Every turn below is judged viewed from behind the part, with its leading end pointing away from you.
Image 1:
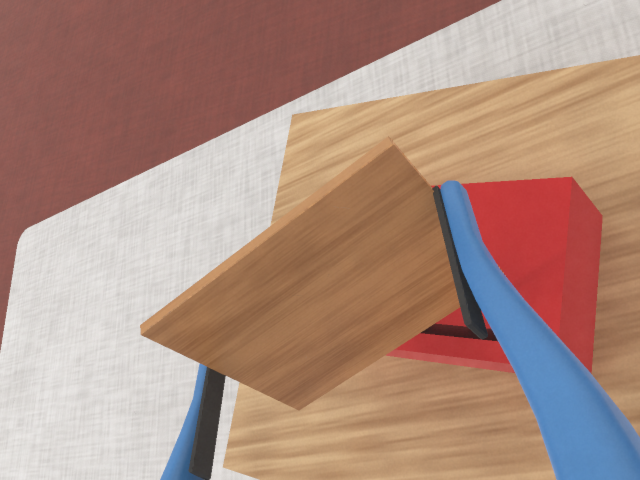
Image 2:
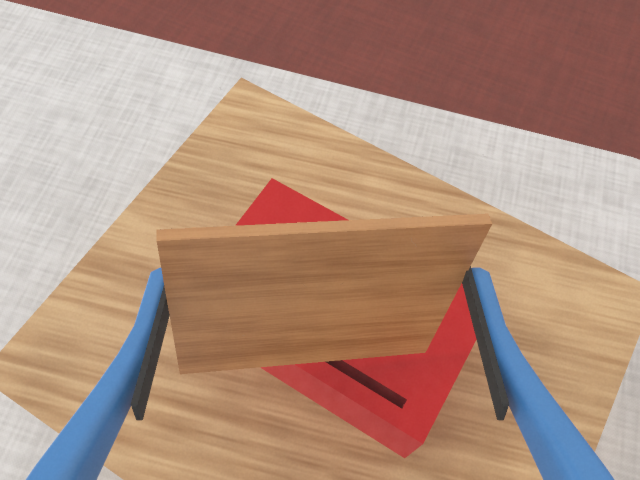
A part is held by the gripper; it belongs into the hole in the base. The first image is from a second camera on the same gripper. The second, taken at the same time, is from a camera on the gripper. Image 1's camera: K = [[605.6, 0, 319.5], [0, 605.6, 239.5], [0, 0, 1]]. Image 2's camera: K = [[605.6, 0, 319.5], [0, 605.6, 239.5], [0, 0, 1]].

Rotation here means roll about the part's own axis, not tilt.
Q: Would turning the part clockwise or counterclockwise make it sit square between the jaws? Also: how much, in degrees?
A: clockwise, 8°
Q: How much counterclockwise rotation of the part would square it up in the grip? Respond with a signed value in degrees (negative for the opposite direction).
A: -8
